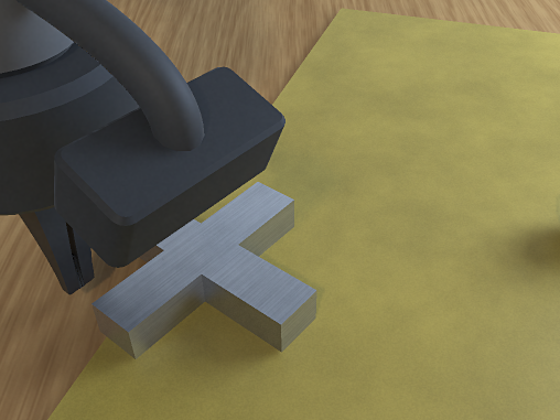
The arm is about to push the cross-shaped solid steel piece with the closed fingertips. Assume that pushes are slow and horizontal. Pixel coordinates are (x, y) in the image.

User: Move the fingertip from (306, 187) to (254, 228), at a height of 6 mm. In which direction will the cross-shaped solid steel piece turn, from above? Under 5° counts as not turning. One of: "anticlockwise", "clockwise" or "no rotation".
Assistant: no rotation

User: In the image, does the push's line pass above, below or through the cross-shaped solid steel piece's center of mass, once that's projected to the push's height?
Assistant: Through it

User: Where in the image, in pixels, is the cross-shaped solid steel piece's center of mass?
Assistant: (203, 261)
